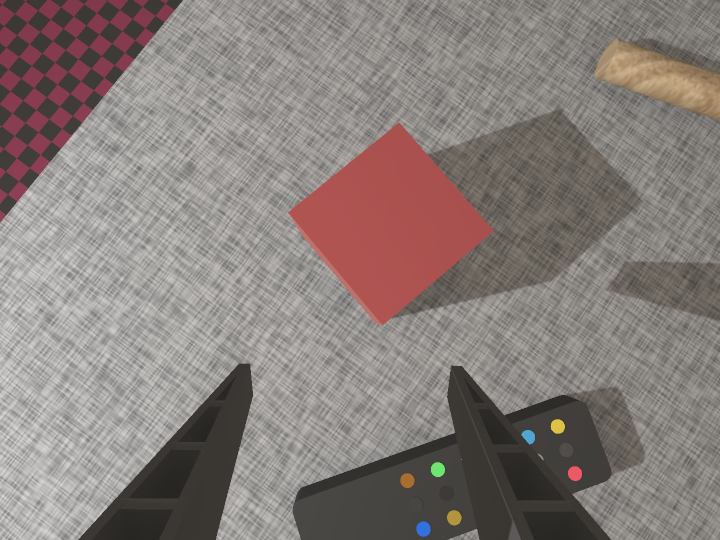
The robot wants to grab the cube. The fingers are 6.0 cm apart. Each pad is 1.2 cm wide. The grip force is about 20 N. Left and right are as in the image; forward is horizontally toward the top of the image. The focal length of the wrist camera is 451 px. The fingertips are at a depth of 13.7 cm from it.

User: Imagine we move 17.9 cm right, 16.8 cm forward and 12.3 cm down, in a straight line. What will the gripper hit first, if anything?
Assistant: The cube

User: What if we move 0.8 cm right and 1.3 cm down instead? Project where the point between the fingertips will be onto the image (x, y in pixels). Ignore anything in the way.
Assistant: (375, 375)

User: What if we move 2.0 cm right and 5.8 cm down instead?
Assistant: (397, 360)
